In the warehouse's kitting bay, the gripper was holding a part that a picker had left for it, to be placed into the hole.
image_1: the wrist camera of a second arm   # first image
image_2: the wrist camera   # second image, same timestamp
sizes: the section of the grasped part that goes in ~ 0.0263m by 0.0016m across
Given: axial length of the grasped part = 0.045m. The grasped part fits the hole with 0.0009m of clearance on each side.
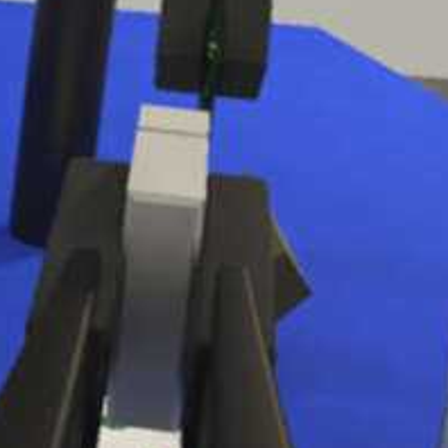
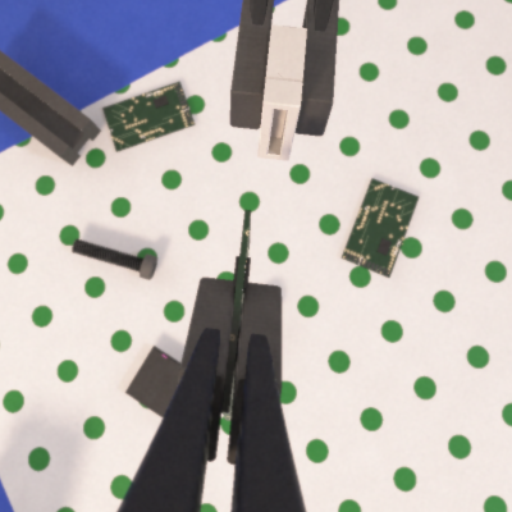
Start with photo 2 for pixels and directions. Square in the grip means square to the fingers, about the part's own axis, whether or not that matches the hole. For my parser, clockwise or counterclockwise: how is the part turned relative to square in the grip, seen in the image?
counterclockwise
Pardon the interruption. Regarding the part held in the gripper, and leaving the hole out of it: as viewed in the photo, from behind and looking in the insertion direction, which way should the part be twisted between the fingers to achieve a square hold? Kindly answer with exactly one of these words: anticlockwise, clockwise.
clockwise
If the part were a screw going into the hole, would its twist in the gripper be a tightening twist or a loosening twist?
It would be a loosening twist of 2 degrees.
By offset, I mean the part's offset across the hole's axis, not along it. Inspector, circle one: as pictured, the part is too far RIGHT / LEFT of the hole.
Left
